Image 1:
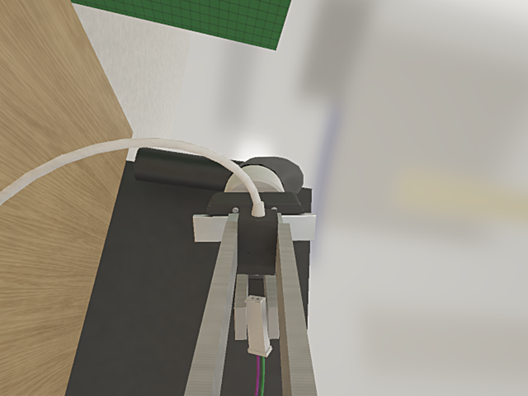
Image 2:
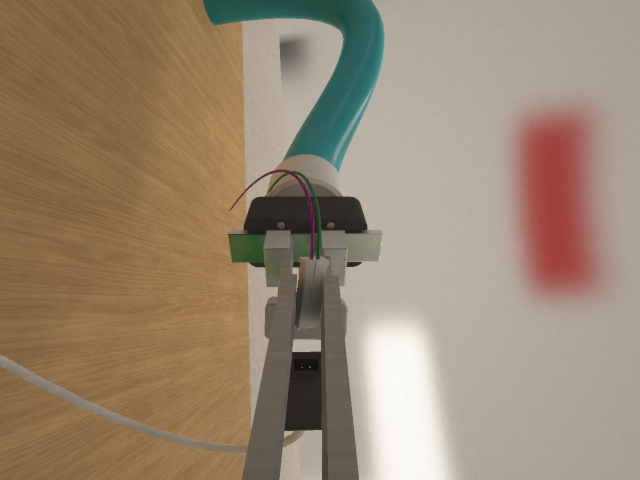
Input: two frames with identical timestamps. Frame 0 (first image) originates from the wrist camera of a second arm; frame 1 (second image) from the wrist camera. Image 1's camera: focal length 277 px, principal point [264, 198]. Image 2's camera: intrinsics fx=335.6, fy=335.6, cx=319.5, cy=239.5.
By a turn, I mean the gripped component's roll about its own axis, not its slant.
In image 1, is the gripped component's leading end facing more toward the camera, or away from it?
toward
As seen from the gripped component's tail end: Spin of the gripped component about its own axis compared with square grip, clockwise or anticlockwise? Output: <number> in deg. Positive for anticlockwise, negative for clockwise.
+28
